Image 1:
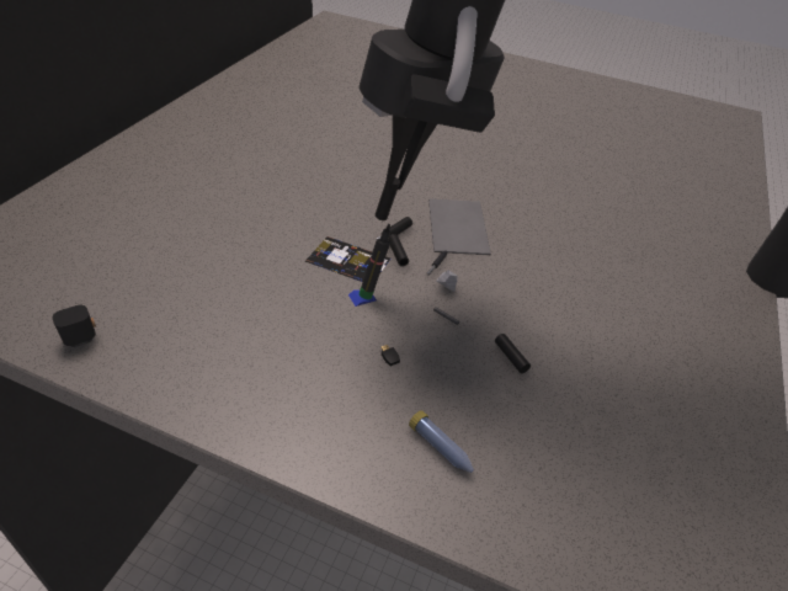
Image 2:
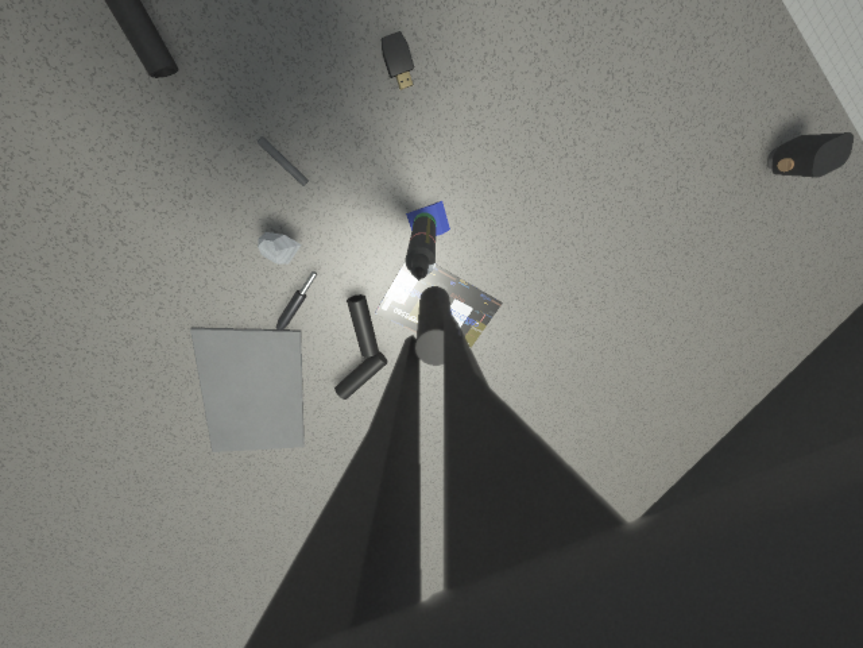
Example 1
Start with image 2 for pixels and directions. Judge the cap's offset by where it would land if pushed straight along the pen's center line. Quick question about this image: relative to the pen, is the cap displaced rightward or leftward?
It's displaced rightward.
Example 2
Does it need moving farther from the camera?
No.
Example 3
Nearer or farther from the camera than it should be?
farther
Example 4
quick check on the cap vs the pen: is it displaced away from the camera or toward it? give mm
away from the camera, 10 mm
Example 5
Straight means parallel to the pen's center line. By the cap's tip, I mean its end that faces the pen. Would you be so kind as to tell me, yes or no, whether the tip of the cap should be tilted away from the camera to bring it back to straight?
No
